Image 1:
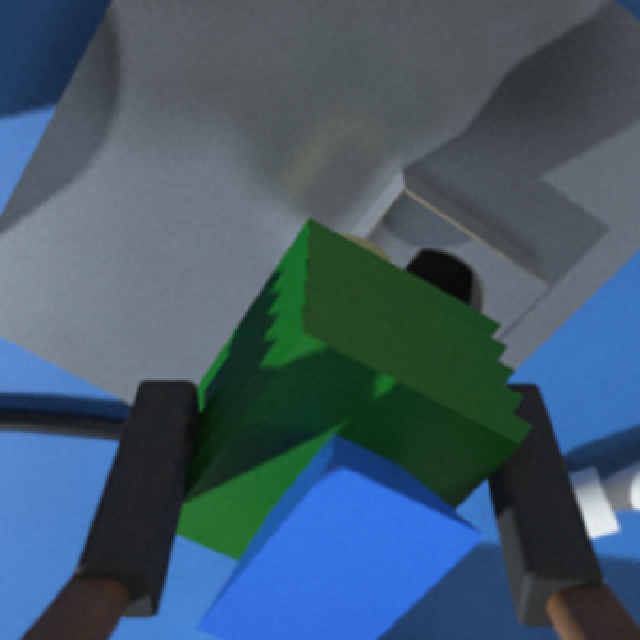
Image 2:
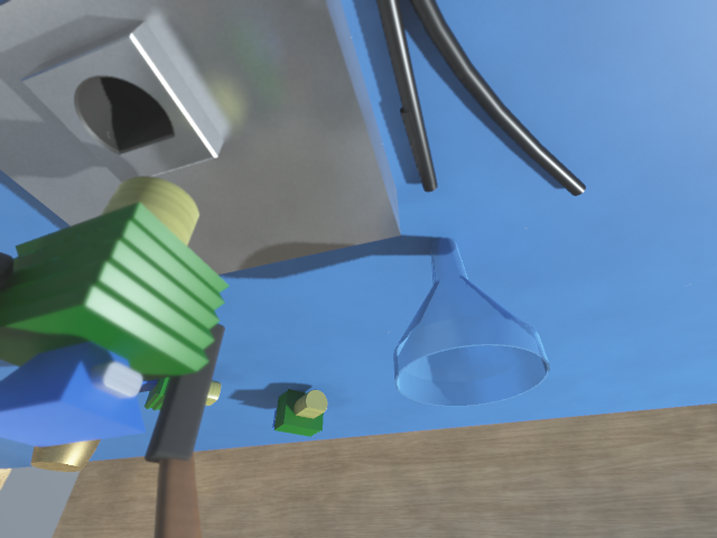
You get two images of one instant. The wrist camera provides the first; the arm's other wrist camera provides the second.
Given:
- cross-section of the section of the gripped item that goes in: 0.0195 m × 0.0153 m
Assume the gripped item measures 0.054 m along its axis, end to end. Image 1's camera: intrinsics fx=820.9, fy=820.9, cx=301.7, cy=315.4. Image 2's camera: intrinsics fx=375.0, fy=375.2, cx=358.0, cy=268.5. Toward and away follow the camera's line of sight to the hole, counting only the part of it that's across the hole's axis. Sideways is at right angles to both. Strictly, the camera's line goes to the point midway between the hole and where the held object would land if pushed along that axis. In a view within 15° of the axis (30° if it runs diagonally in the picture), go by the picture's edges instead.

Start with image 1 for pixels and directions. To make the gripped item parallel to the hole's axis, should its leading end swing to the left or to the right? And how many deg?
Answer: 0.0°

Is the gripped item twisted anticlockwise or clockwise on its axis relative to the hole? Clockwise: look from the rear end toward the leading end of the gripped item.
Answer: anticlockwise

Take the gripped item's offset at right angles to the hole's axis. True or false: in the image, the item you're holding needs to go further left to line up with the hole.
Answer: False

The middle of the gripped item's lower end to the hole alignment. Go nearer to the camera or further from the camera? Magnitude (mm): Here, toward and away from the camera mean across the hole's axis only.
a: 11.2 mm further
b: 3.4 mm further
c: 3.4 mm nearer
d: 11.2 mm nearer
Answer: a
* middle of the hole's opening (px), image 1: (420, 306)
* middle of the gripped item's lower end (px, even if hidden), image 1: (335, 289)
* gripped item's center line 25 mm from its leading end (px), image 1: (334, 391)
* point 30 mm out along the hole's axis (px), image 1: (439, 422)
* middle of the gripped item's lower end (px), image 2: (160, 206)
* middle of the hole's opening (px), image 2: (126, 122)
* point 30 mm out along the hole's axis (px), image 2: (63, 205)
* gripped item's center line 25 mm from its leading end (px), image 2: (120, 284)
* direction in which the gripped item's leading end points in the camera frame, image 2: [0.00, -0.77, 0.64]
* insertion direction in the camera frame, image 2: [0.00, -0.77, 0.64]
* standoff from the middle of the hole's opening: 11.3 mm
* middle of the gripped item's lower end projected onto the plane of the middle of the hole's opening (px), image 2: (174, 178)
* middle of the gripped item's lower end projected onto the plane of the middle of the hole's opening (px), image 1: (335, 253)
